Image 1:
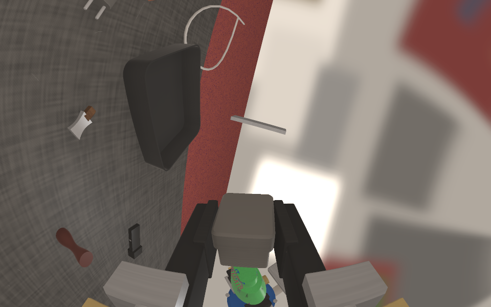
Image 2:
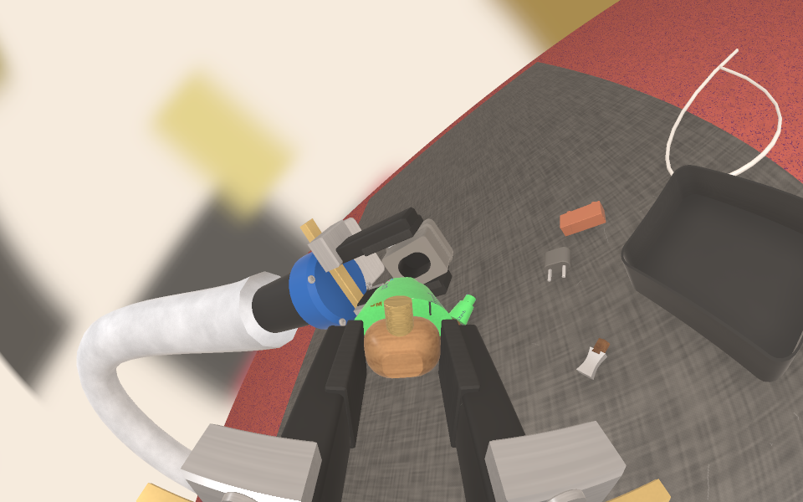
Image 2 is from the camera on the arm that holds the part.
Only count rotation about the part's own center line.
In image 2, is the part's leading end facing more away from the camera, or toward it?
Away
